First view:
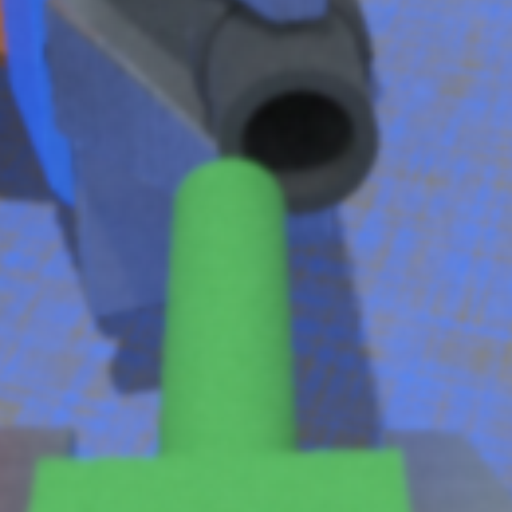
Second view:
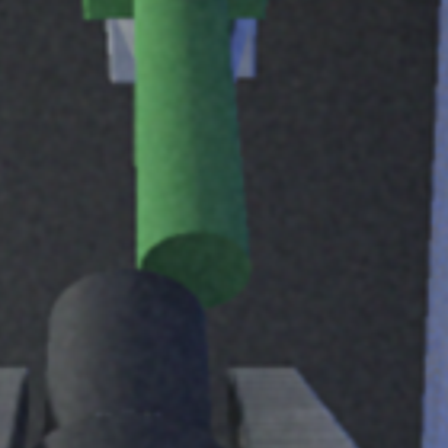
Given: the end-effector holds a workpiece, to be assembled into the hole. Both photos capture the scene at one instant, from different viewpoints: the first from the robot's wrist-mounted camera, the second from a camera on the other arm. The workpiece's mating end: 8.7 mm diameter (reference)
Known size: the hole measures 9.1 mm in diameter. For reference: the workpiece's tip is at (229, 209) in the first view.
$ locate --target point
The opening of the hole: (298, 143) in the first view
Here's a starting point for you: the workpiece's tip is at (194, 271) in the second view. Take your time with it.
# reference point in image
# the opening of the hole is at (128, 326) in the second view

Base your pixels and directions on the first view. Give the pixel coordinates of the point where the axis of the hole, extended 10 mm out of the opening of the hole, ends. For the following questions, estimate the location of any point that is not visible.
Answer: (310, 204)
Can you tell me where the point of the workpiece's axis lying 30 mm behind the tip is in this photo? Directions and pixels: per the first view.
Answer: (227, 430)
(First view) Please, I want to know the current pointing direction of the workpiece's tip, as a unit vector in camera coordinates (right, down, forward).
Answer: [0.02, -0.50, 0.87]
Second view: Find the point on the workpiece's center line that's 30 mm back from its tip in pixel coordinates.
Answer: (182, 36)
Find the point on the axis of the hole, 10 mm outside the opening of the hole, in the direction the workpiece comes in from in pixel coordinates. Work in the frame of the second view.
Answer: (128, 242)
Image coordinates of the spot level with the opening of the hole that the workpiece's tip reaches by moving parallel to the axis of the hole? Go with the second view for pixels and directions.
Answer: (194, 275)
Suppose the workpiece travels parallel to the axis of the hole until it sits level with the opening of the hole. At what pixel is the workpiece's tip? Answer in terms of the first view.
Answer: (228, 207)
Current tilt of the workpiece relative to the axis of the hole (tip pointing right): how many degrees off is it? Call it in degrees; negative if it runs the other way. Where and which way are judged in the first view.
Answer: +3.2
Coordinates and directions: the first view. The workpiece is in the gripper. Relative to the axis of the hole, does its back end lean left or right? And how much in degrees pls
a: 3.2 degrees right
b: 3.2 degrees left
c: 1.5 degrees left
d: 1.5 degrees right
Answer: b
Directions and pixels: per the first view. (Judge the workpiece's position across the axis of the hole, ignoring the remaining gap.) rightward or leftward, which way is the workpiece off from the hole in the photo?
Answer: leftward
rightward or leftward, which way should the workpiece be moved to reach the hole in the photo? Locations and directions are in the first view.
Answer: rightward
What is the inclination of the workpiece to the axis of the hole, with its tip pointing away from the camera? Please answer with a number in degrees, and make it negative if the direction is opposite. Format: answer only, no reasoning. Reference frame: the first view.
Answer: +0.7
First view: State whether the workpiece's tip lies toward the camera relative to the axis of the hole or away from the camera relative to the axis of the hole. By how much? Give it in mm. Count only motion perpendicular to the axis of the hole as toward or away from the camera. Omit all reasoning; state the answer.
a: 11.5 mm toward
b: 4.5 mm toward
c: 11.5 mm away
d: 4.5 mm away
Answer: d
